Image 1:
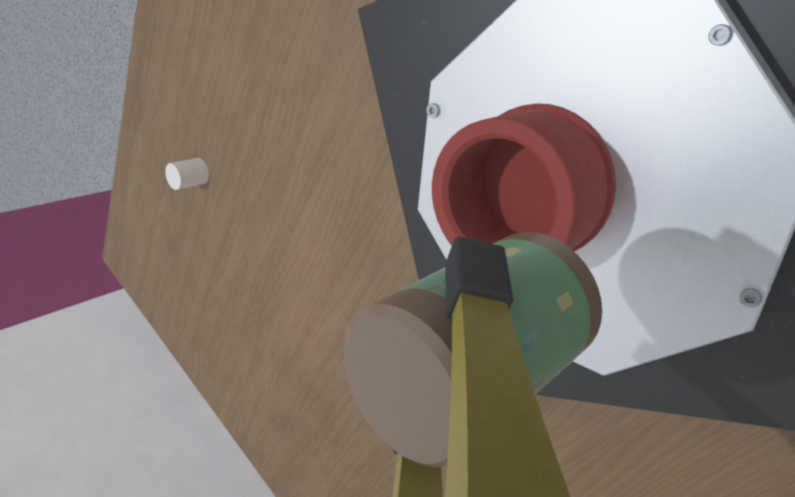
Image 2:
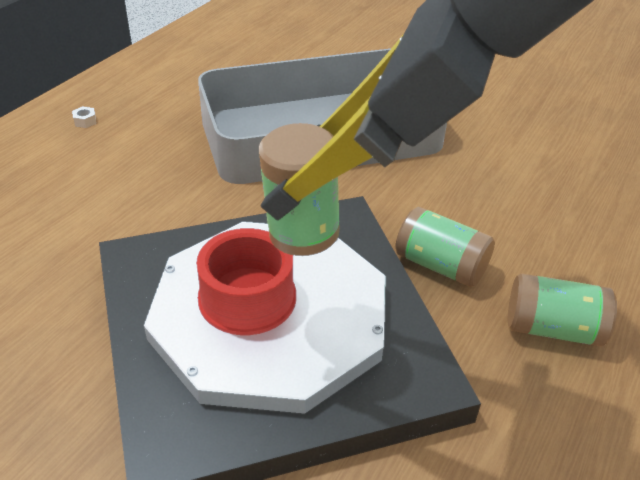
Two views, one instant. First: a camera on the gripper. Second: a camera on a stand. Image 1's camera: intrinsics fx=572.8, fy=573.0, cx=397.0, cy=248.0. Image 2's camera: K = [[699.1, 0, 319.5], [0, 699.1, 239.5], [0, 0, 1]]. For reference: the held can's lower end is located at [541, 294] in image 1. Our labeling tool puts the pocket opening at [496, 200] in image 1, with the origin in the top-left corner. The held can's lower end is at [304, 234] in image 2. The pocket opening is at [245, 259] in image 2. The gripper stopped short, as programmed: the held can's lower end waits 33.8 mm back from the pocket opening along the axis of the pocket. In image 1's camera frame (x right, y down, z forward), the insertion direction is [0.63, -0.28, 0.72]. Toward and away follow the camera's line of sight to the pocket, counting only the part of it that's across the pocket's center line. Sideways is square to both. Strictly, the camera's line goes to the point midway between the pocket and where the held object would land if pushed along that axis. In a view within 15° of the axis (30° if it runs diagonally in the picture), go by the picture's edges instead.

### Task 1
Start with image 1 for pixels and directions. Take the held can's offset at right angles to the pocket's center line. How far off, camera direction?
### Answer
18 mm too close to the camera.
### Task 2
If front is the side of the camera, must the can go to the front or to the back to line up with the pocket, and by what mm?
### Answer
To the back, 18 mm.
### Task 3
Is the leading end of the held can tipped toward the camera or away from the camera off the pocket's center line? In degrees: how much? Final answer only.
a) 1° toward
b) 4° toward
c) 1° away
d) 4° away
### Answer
b
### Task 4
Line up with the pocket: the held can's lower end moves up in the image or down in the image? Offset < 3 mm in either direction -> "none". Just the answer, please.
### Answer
Up
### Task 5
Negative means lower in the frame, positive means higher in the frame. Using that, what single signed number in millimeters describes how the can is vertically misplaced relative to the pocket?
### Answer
-34 mm
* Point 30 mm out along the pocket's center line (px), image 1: [449, 220]
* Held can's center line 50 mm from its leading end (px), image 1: [432, 367]
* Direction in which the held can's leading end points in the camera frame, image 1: [0.68, -0.29, 0.67]
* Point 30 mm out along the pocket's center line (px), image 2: [242, 221]
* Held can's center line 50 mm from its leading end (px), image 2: [299, 162]
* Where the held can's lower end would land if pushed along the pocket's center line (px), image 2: [303, 276]
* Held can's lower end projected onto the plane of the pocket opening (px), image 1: [585, 260]
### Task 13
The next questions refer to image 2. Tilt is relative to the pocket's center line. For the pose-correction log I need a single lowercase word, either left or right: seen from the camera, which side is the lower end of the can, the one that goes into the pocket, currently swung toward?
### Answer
right
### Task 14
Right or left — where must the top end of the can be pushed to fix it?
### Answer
It must be pushed to the right.
